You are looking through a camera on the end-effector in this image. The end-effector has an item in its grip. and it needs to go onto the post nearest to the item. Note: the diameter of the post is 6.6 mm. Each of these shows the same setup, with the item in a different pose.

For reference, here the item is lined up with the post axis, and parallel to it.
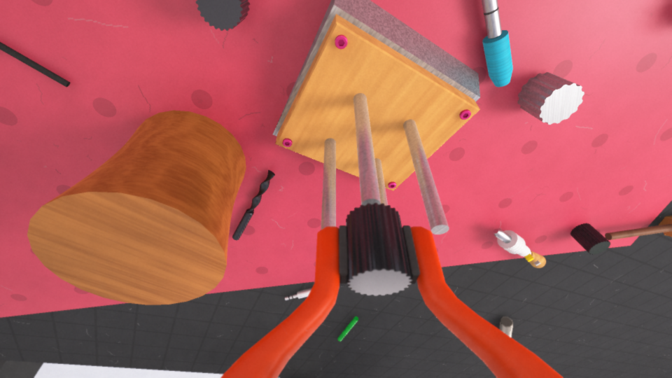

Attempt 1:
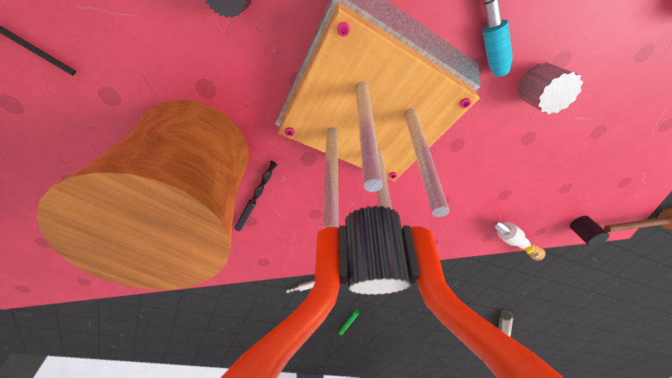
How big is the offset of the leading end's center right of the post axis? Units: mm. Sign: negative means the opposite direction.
-1.7
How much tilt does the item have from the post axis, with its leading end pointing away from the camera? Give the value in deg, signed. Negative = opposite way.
-9.1
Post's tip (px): (373, 185)
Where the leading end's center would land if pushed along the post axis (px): (368, 189)

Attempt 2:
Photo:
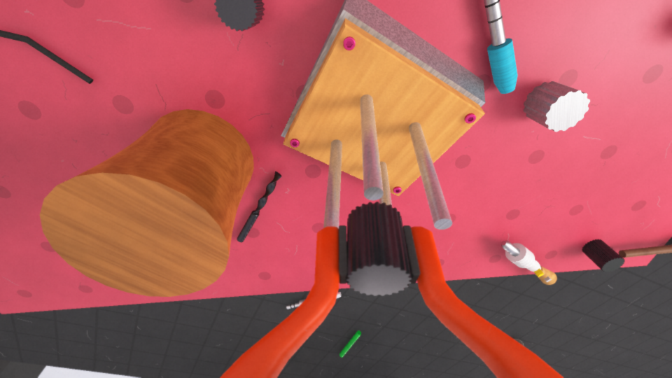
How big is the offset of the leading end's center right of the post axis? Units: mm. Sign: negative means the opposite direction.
-0.5
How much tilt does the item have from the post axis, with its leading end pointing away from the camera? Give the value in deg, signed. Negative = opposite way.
0.0
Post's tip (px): (373, 193)
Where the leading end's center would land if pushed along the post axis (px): (372, 199)

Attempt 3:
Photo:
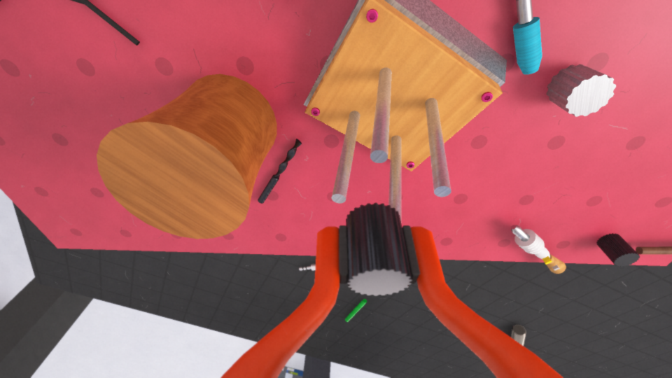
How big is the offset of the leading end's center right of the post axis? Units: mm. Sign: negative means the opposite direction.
-0.4
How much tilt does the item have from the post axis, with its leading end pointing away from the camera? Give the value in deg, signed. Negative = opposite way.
-0.5
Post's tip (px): (378, 156)
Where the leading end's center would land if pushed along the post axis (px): (377, 163)

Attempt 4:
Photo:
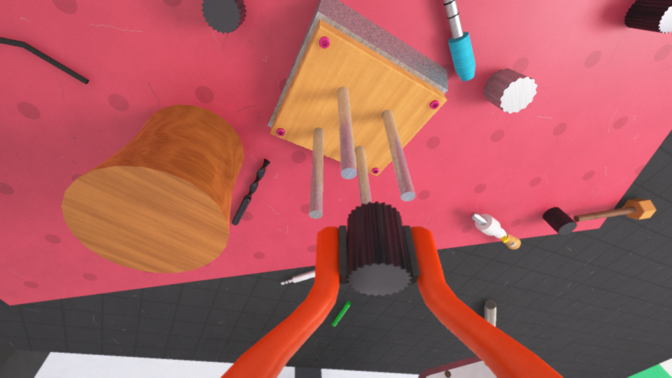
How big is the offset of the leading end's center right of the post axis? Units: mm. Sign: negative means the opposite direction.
+7.3
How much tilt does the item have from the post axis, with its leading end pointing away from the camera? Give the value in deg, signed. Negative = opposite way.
+4.6
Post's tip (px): (348, 173)
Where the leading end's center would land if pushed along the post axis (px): (365, 160)
